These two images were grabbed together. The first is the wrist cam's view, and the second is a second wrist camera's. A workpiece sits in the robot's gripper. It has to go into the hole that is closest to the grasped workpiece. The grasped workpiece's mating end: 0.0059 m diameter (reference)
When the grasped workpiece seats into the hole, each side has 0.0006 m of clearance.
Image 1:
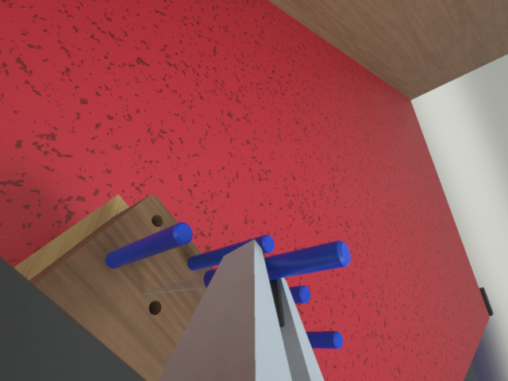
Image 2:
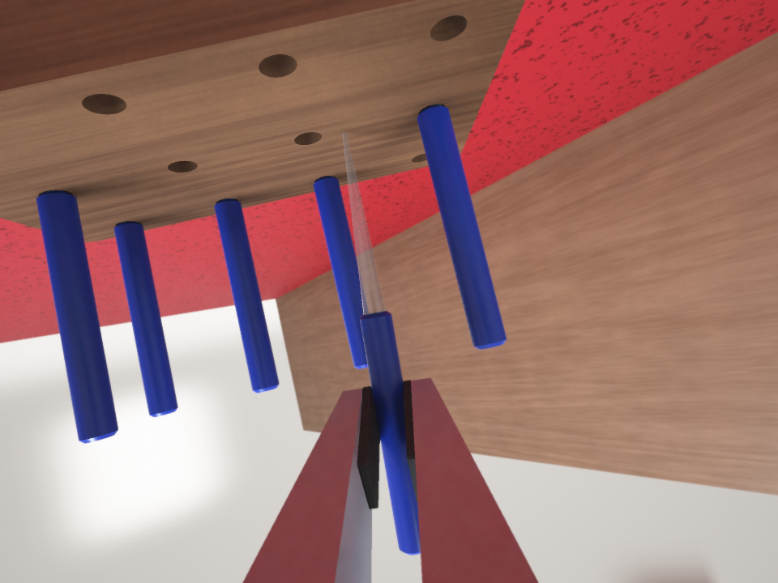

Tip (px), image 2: [344, 132]
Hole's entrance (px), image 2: [308, 138]
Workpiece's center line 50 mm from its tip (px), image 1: [214, 279]
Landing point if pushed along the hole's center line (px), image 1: [144, 293]
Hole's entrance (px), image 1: [155, 307]

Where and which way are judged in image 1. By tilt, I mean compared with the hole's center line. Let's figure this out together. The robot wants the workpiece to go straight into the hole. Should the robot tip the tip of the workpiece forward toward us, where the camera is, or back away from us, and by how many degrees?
Back away from us, 6 degrees.

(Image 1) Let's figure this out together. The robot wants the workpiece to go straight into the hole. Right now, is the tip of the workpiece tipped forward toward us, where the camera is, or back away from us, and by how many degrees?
Forward toward us, 6 degrees.

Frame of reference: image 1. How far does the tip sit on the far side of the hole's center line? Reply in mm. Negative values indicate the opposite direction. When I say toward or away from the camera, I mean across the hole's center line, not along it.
-5.3

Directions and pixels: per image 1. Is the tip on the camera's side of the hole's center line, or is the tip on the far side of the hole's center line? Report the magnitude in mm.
Camera's side, 5.3 mm
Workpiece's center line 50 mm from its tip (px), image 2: [376, 323]
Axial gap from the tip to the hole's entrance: 0.2 mm
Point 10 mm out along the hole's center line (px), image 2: [316, 175]
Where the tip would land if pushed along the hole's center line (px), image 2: [344, 132]
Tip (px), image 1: [144, 293]
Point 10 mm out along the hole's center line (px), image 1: [165, 306]
